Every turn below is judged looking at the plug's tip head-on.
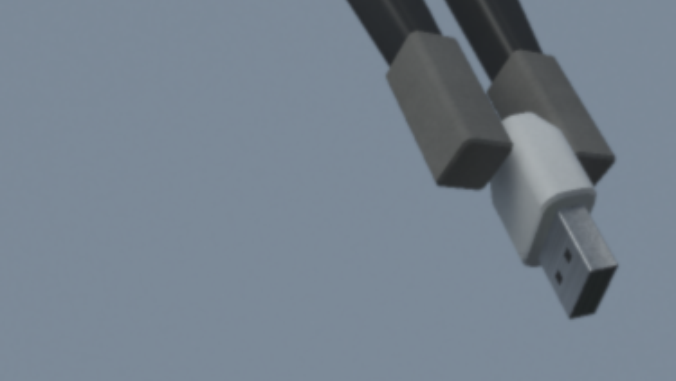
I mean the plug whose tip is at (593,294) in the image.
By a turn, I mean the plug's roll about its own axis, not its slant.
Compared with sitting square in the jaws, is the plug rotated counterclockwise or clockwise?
counterclockwise
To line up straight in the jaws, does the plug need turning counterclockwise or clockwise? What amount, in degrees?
21.5° clockwise
